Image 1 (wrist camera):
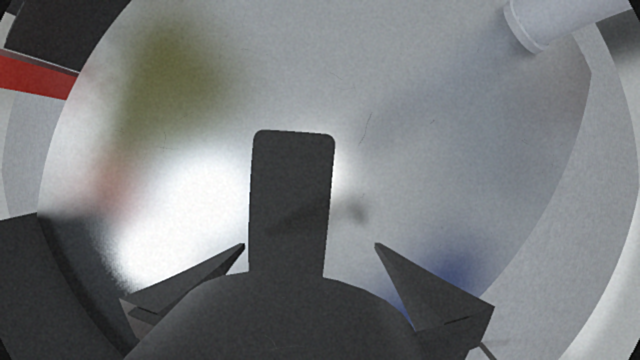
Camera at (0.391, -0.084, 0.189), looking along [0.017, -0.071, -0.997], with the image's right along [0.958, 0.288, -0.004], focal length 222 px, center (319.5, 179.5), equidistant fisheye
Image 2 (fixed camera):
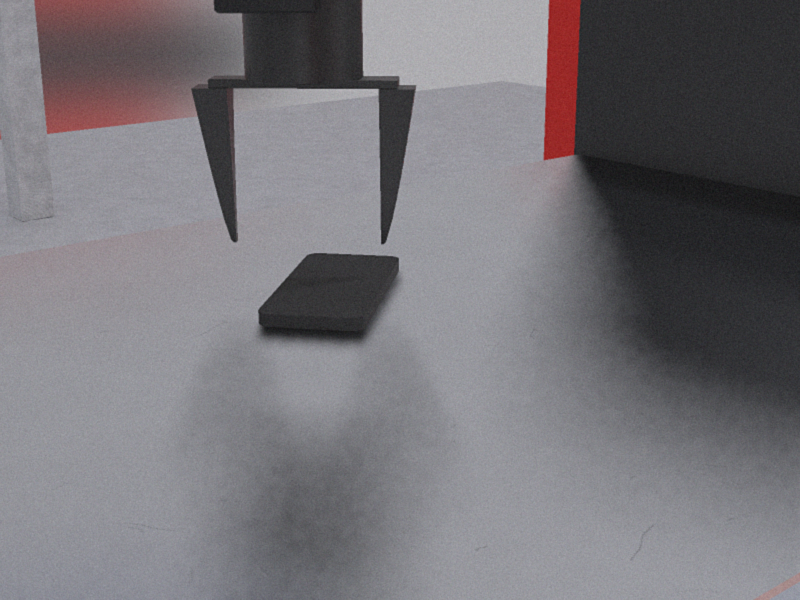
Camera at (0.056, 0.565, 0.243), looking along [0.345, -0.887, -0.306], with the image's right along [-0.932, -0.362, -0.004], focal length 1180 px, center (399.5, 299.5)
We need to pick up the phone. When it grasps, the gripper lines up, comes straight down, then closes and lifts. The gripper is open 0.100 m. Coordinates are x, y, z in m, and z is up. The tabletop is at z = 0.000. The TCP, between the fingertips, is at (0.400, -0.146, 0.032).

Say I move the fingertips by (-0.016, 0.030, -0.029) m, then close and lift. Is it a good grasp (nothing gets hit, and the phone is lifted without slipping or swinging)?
Yes
